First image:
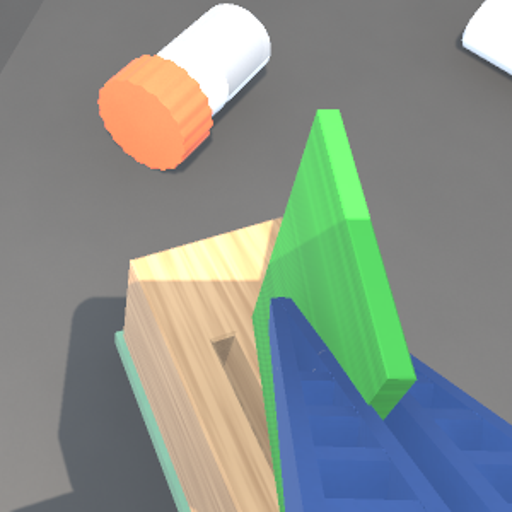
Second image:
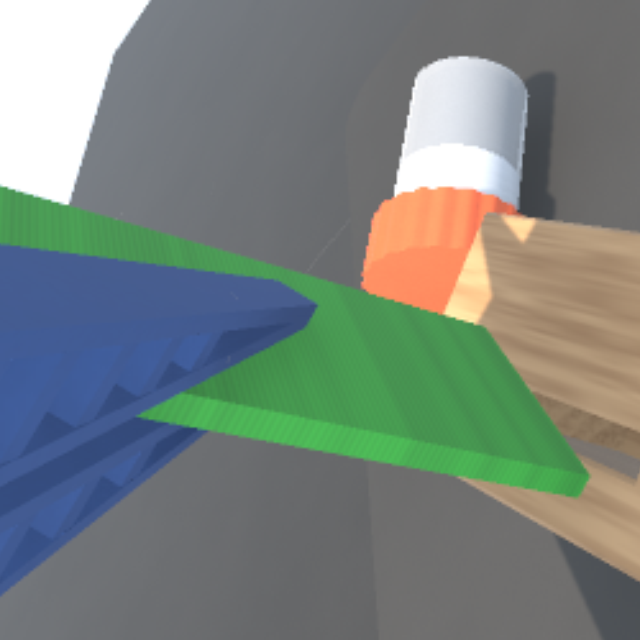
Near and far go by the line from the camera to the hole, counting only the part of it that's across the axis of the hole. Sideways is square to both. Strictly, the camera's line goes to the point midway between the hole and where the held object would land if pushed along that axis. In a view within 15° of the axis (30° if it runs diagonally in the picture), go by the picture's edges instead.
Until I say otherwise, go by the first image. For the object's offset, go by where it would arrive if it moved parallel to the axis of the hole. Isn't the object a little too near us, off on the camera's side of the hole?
No
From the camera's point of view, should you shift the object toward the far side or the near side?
The near side
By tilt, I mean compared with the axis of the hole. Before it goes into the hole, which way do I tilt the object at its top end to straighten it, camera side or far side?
Far side
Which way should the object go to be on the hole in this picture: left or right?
right
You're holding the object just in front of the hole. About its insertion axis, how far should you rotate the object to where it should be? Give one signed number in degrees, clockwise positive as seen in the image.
-19°
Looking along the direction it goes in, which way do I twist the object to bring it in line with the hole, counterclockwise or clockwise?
Twist it 19° counterclockwise.
